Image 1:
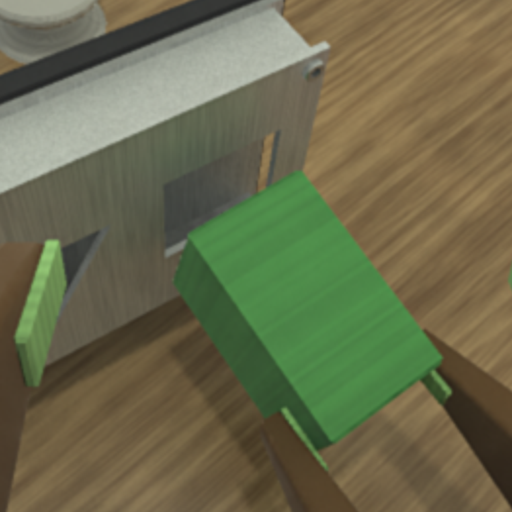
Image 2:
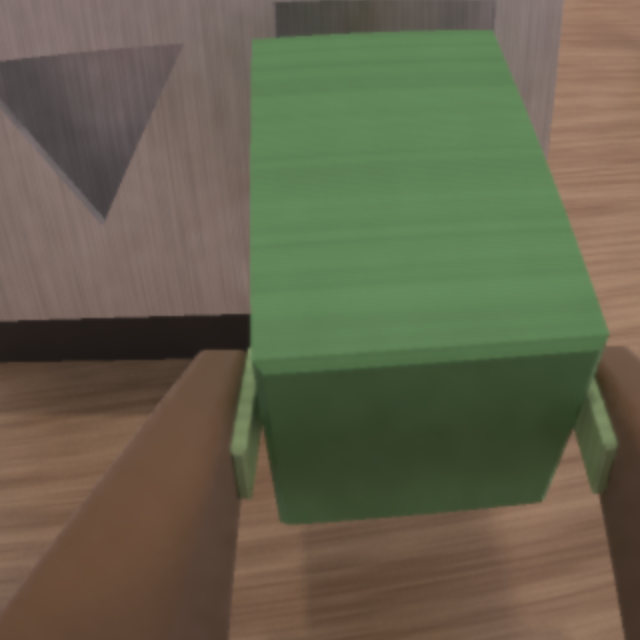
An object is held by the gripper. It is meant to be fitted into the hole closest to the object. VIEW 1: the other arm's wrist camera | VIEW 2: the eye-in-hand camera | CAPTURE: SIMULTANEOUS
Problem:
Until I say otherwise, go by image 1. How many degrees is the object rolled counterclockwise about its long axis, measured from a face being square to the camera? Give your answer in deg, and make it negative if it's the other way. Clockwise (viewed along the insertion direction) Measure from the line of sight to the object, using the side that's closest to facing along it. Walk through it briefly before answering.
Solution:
Across its tip, its midline runs from x=181, y=256 to x=279, y=197
Square to the camera, that would run from x=182, y=261 to x=281, y=190
So it's rolled about 22° clockwise
Answer: -22

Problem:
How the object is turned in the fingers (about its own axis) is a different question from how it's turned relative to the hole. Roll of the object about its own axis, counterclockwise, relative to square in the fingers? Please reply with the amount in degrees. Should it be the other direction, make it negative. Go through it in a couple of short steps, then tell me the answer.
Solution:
Across its tip, its midline runs from x=181, y=256 to x=279, y=197
Square in the fingers, that would run from x=181, y=256 to x=280, y=197
So it's rolled about 1° clockwise
Answer: -1

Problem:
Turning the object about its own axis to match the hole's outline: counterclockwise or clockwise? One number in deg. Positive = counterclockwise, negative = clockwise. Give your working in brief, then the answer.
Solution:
Across its tip, its midline runs from x=181, y=256 to x=279, y=197
Matched to the hole, that would run from x=181, y=256 to x=279, y=197
So it's rolled about 0°
Answer: 0

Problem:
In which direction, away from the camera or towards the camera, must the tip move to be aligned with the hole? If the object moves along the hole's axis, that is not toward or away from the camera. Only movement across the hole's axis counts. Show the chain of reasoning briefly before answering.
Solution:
Image 1: tip at x=231, y=226, hole at x=220, y=196
Image 2: tip at x=371, y=123, hole at x=385, y=99
Let g be the gap along the axis, d the offset away from image 1's camera, and s the offset to the right in image 1
s ≈ -2.7 mm
In image 1 it looks 9.2 mm out along the axis: 0.88 g + 0.47 d = 9.2
In image 2 it looks 4.0 mm out along the axis: 0.39 g + 0.89 d - 0.24 s = 4.0
Solving: g = 11.0 mm, d = -1.1 mm
Answer: away

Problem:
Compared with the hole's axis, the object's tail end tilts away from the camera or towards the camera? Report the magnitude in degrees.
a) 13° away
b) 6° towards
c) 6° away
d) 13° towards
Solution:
a

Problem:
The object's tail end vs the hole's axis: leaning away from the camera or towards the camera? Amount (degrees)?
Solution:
away, 13°

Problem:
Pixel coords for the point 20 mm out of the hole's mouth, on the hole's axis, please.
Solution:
x=256, y=243

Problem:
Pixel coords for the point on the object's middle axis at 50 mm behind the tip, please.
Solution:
x=329, y=363

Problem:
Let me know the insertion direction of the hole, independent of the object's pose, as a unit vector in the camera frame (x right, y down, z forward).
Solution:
[-0.53, -0.73, 0.43]

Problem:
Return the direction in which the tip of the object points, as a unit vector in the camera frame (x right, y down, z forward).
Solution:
[-0.56, -0.79, 0.22]

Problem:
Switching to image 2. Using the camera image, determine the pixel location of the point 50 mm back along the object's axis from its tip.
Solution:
x=408, y=342

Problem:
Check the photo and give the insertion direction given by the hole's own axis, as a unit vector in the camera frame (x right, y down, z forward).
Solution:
[-0.01, -0.64, 0.77]

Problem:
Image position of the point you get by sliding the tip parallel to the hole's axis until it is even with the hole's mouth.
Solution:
x=369, y=99

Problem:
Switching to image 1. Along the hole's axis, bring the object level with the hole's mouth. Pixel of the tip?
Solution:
x=212, y=200
